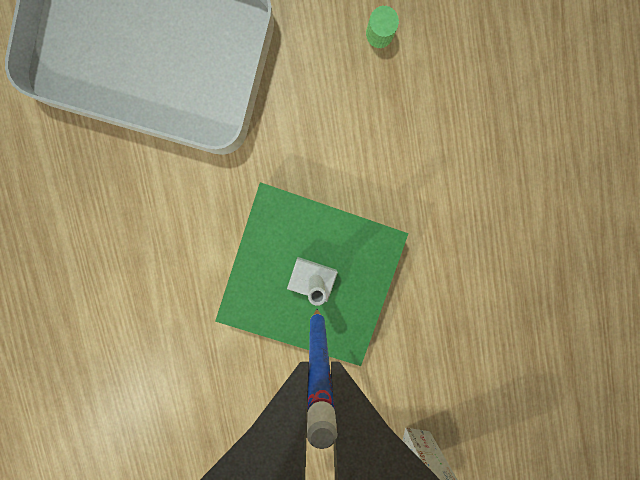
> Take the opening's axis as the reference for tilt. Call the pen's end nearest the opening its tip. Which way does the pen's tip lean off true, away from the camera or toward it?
Toward

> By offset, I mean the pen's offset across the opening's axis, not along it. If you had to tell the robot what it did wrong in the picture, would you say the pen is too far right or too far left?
I'd say it's too far left.

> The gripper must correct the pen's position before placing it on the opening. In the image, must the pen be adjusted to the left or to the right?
To the right

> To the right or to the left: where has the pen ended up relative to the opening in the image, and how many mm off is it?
To the left, 1.1 mm
